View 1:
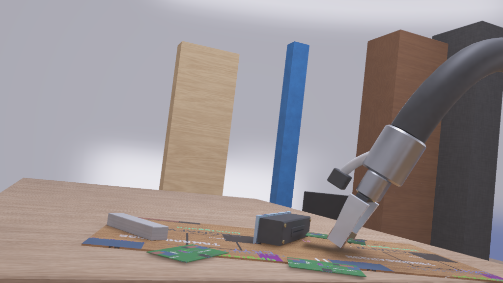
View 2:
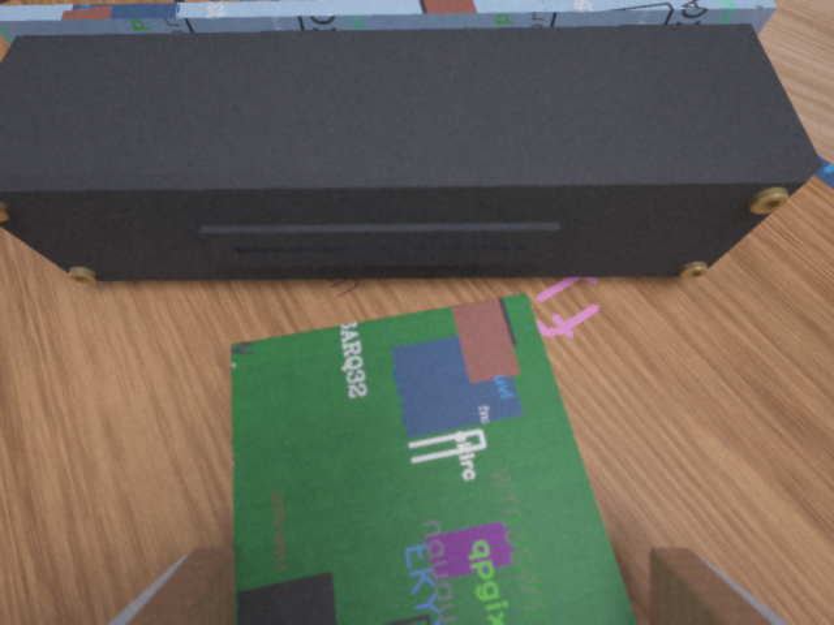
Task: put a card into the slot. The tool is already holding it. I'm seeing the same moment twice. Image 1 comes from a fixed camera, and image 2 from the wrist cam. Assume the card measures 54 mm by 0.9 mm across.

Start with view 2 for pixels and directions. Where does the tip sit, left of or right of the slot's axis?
Right

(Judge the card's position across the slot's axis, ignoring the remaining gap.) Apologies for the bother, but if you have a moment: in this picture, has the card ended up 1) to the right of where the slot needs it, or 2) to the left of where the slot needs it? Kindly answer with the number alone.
1

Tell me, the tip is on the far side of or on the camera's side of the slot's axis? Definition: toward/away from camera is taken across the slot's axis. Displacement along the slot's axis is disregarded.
Far side

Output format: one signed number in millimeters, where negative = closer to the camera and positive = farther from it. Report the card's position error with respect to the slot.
2.1
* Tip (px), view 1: (306, 233)
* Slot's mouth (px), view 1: (298, 230)
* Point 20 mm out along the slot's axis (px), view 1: (311, 233)
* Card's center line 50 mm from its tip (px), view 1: (340, 238)
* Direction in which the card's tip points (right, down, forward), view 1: [-0.97, -0.11, 0.23]
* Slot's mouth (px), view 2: (380, 249)
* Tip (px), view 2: (382, 318)
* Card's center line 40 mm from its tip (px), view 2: (426, 569)
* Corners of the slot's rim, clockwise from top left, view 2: (237, 248), (524, 245), (522, 251), (241, 253)
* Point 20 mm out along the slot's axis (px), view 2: (376, 349)
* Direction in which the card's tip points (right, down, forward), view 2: [-0.19, -0.89, 0.42]
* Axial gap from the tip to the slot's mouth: 13.3 mm
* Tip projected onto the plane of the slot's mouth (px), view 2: (384, 255)
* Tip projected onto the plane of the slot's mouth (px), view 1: (298, 232)

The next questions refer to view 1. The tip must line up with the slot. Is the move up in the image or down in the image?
Up
